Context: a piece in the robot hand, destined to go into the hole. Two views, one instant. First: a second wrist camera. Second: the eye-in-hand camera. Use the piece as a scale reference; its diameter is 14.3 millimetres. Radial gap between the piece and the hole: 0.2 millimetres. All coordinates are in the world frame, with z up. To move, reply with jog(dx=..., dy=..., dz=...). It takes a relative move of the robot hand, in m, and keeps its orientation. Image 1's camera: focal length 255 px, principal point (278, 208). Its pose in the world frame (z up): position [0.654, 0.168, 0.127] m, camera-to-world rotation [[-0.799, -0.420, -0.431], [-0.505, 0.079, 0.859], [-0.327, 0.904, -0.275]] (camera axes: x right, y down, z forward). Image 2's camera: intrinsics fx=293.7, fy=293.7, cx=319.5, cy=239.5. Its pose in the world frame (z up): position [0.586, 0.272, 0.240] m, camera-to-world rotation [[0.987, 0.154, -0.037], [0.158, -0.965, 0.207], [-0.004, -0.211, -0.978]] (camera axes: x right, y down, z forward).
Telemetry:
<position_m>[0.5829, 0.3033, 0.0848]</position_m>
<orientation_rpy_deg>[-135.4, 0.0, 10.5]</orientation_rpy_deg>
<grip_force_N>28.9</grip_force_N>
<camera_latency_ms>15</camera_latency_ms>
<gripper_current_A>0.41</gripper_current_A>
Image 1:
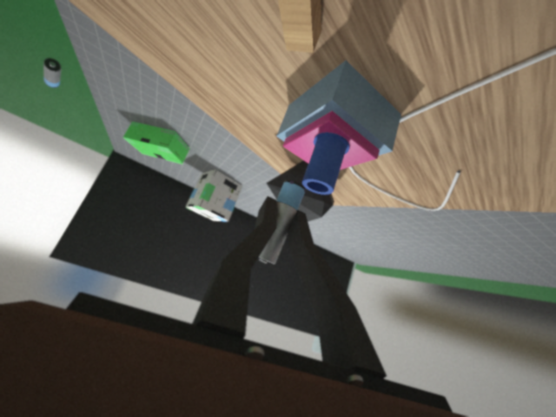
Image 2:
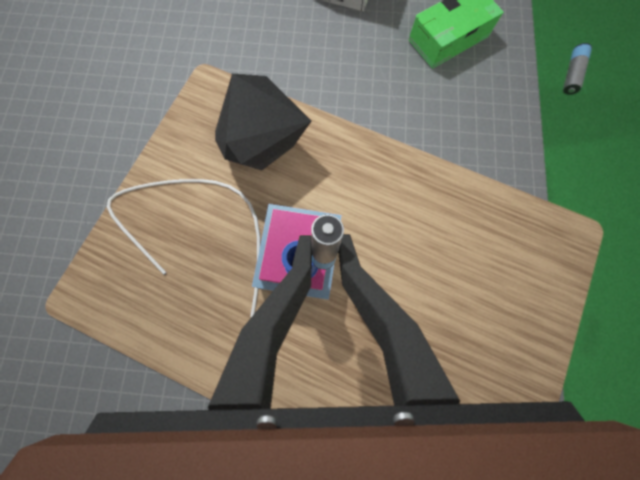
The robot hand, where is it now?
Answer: [0.5829, 0.3033, 0.0848]
